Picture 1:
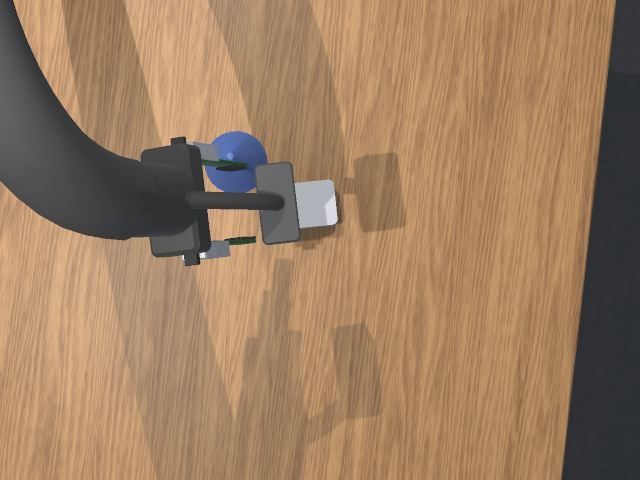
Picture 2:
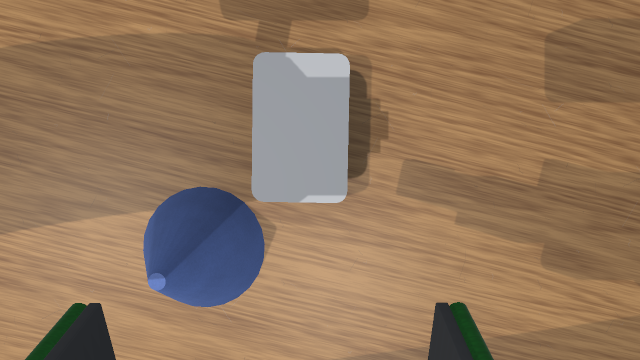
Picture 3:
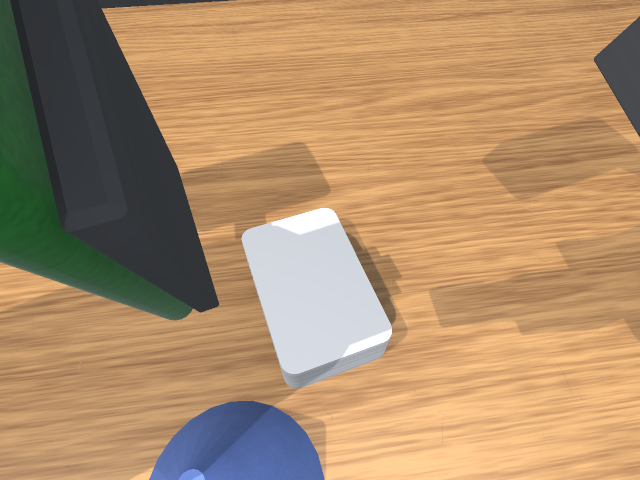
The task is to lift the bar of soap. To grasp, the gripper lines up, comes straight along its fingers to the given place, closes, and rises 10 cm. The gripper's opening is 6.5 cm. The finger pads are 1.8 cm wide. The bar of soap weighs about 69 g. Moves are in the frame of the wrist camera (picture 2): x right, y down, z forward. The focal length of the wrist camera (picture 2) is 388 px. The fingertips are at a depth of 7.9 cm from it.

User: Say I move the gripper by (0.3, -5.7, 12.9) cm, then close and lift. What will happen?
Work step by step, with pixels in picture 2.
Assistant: Open fingertips: (245, 133) and (367, 133)
Their height above the table: 1.5 cm
Way in: clear.
The fingers overlap it by 1.2 cm from their tips.
Width at the pads: 4.9 cm
Once gripped, the pads press on it head-on.
Weight: about 69 g
Center of mass: (301, 130)
The pads can hold that.
Answer: It's held firmly, and lifts cleanly.
